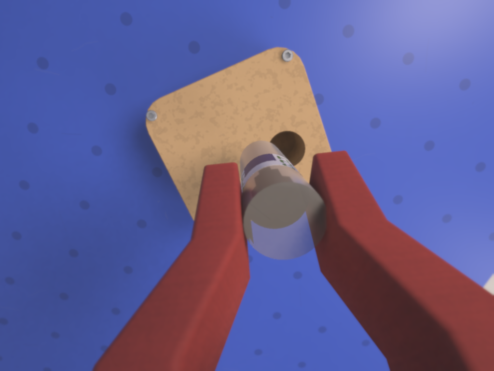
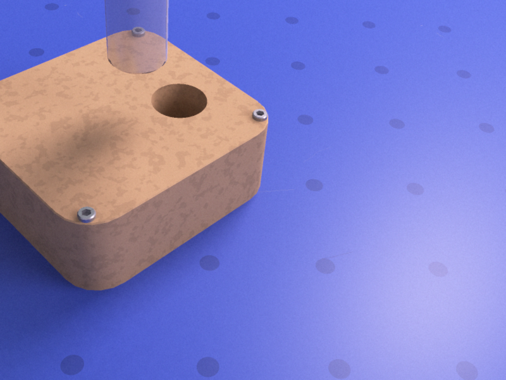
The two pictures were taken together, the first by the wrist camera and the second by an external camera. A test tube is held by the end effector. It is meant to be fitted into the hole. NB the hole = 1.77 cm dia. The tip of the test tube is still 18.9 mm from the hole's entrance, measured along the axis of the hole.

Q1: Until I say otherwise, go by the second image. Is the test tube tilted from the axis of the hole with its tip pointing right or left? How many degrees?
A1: 1° left
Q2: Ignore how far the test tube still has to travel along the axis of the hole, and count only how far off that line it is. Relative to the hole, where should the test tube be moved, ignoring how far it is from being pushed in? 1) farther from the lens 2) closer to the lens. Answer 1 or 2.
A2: 1
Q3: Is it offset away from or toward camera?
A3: Toward
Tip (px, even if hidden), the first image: (260, 161)
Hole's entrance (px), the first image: (286, 149)
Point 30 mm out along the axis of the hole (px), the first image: (298, 164)
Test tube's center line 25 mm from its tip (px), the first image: (267, 177)
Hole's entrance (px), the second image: (179, 100)
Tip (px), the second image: (137, 58)
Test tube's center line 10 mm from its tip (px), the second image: (137, 28)
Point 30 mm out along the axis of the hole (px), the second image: (180, 16)
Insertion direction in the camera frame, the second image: [-0.08, 0.71, 0.70]
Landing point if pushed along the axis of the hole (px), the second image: (139, 110)
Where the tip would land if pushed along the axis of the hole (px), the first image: (258, 152)
